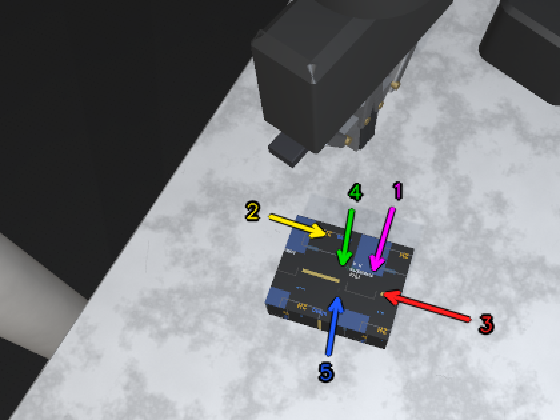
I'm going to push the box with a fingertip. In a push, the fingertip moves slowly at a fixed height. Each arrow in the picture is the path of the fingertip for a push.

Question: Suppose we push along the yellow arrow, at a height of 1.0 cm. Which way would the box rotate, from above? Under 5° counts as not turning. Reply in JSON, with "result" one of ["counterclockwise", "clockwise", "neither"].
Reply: {"result": "clockwise"}
